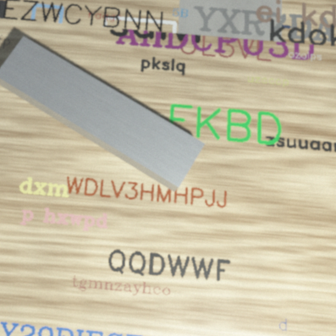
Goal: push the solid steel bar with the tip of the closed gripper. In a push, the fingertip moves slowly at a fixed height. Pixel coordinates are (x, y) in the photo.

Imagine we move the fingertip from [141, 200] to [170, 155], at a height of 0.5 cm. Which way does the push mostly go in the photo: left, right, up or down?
up

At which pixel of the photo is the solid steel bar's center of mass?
[98, 113]

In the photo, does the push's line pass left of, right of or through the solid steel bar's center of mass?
Right of it

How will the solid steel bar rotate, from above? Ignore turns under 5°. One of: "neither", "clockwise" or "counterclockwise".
counterclockwise
